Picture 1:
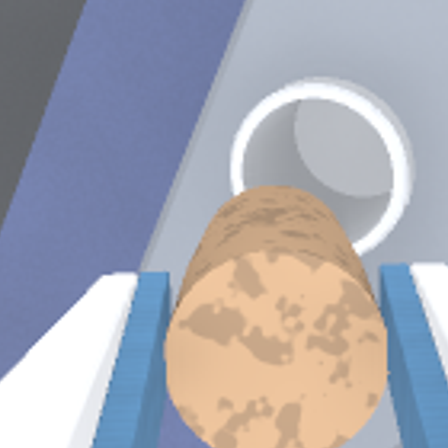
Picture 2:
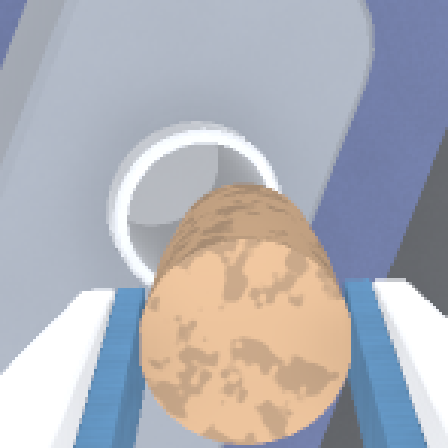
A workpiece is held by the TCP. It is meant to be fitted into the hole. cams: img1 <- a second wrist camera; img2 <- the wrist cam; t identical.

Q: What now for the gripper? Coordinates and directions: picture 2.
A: Tilt the workpiece's tail end 16 deg to the right, pivoting on its leading end. Move the workpiece 0.8 mm to the right and 2.5 mm toward the bottom of the picture. Then slide it straight in.
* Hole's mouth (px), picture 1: (316, 174)
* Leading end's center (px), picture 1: (274, 255)
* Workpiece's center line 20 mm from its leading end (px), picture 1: (276, 346)
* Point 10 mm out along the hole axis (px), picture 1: (292, 199)
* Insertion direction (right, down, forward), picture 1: [0.23, -0.11, 0.97]
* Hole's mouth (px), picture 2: (200, 215)
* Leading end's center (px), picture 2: (243, 250)
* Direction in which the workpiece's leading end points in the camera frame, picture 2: [-0.04, -0.14, 0.99]
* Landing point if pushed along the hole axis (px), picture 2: (193, 193)
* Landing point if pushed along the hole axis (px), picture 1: (324, 199)
